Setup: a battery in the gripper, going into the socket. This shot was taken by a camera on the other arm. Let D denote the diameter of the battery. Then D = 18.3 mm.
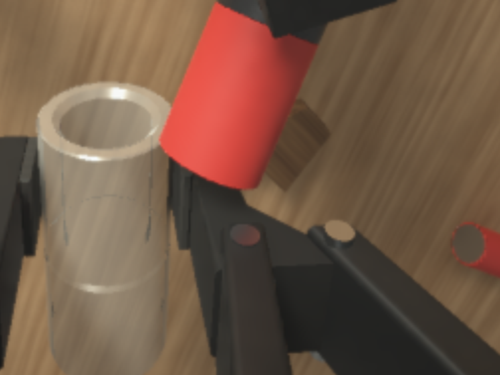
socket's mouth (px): [106, 115]
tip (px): [207, 161]
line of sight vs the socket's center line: 57°
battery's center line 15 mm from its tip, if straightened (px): [213, 83]
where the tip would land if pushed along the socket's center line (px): [206, 180]
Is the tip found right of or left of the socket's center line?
right
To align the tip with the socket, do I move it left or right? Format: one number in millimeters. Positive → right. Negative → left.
-19.0
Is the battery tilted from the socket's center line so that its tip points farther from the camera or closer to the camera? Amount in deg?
17° closer
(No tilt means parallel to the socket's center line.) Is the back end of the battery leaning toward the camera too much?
No
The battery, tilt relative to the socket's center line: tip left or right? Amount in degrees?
21° left
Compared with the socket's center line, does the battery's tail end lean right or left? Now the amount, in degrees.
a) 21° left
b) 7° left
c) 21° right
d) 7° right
c
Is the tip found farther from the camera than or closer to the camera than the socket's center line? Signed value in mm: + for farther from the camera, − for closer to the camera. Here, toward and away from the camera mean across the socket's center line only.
-19.2
